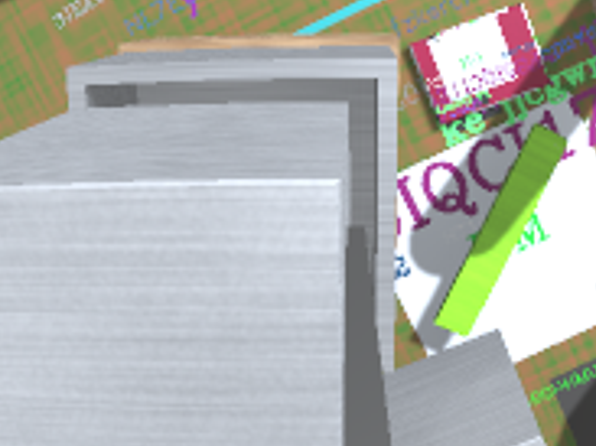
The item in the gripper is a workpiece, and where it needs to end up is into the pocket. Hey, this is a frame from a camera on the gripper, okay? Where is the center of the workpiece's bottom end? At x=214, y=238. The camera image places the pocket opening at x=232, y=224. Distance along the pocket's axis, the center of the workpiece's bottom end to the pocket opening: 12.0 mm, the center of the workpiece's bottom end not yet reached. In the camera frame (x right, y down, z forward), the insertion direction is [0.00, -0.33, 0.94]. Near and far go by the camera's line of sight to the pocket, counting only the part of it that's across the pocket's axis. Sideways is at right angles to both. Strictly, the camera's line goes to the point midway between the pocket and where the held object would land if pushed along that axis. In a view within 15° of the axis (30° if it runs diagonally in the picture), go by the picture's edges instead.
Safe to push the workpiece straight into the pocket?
Yes. It's lined up and straight, so push it straight in.

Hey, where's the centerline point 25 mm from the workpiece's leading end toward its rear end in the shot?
x=186, y=284

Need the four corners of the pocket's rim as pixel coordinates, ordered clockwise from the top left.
x=85, y=85, x=377, y=78, x=376, y=357, x=108, y=355

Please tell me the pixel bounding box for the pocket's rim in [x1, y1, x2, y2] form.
[85, 78, 377, 357]

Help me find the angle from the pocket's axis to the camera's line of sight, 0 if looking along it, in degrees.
17

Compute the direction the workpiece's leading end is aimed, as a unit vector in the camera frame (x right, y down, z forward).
[0.00, -0.33, 0.94]

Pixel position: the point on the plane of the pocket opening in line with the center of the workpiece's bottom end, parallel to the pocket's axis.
x=224, y=220
